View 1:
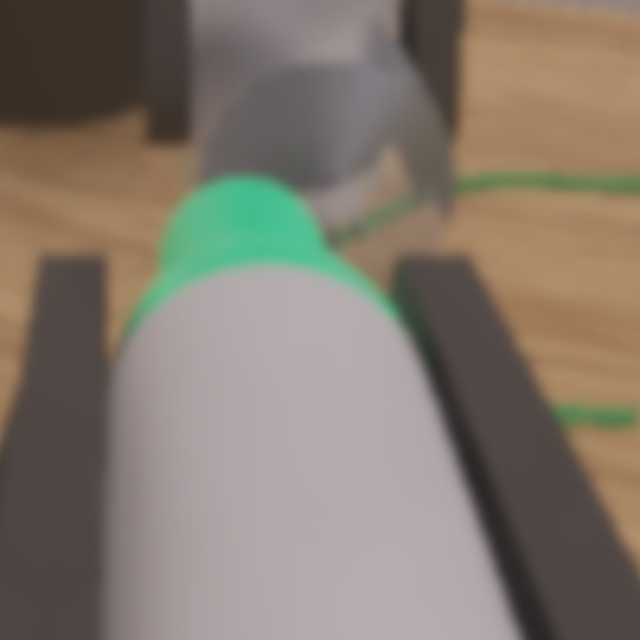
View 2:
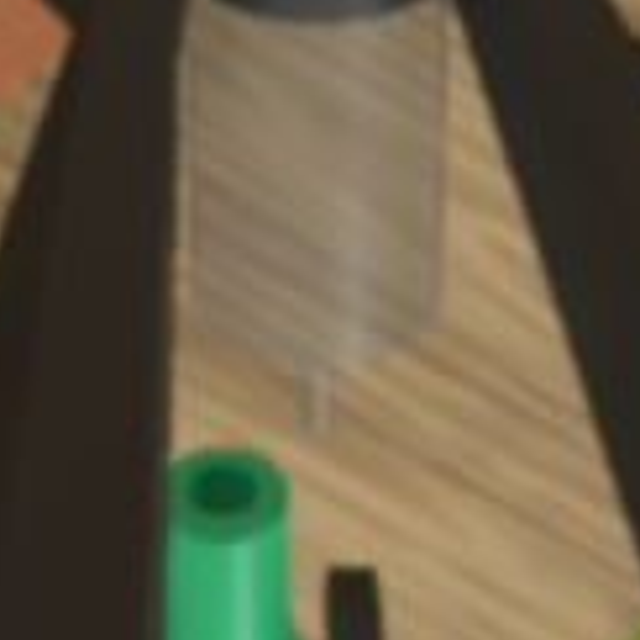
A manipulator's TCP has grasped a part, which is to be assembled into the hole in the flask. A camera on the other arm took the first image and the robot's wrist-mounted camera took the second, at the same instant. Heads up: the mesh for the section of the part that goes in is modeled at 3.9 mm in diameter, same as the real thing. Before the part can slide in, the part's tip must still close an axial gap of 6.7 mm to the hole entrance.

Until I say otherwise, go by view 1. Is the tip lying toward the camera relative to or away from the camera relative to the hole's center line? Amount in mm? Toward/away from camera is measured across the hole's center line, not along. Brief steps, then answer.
View 1: tip at (343, 234), hole at (241, 255)
View 2: tip at (315, 421), hole at (222, 489)
Let g be the gap along the axis, d the offset away from view 1's camera, and s the offset to the right in view 1
s ≈ 8.4 mm
In view 1 it looks 0.4 mm out along the axis: 0.32 g - 0.94 d + 0.08 s = 0.4
In view 2 it looks 5.5 mm out along the axis: 0.77 g + 0.62 d - 0.15 s = 5.5
Solving: g = 6.7 mm, d = 2.6 mm
=> away, 2.6 mm

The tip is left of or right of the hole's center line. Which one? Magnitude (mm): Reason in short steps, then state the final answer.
Tip at (343, 234), hole at (241, 255)
Gap along the axis ≈ 6.7 mm
Pushed straight in, it lands at (352, 261)
Its miss has a component of 106.6 px right
Scale that way ≈ 12.75 px/mm
Offset = 106.6 / 12.75 = 8.4 mm
=> right, 8.4 mm
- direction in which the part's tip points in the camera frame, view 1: [0.00, 0.23, -0.97]
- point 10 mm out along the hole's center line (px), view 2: (220, 394)
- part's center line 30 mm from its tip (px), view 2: (315, 122)
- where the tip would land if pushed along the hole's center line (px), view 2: (315, 484)
